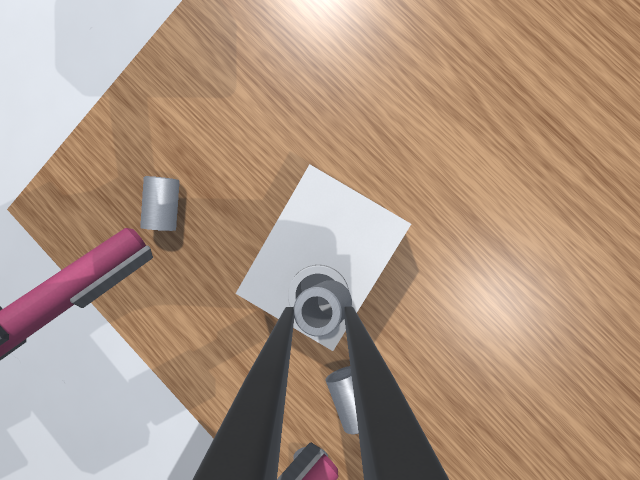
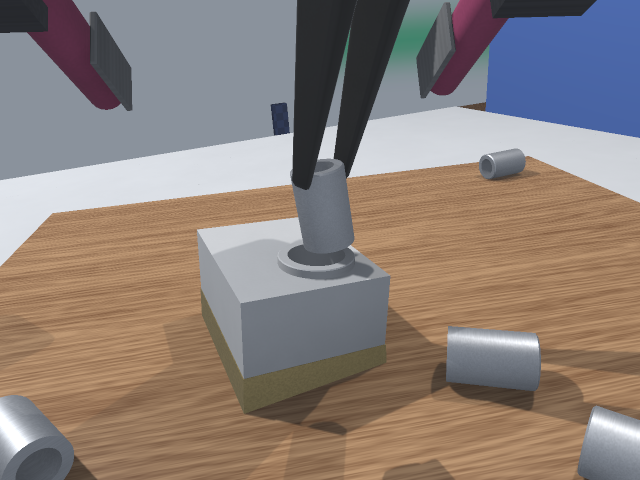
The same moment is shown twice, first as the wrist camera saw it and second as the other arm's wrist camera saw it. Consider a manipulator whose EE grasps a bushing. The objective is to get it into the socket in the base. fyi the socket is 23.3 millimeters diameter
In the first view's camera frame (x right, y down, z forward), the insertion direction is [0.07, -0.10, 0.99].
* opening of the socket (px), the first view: (318, 296)
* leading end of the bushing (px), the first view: (330, 301)
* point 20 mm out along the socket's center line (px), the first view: (315, 306)
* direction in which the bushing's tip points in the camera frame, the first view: [0.23, 0.01, 0.97]
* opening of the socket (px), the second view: (316, 254)
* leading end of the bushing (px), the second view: (329, 241)
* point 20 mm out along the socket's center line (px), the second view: (317, 206)
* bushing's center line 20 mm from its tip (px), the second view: (321, 195)
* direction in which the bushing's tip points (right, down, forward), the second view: [0.16, 0.89, 0.42]
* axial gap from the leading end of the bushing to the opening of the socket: 3.9 mm
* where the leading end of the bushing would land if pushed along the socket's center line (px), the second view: (328, 250)
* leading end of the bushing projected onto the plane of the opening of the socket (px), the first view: (331, 299)
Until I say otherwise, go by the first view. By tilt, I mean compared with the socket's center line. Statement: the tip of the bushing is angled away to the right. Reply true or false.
true
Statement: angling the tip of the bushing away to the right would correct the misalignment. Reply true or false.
false
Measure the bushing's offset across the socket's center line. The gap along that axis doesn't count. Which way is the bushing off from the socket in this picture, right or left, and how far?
Right, 6.5 mm
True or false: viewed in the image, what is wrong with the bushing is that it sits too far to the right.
True
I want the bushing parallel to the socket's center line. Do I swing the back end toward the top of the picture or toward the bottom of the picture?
down
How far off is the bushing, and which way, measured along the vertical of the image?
1.5 mm toward the bottom
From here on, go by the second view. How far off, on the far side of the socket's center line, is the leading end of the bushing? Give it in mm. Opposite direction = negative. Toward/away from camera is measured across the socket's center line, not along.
4.5
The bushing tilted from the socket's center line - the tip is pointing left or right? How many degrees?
10° right
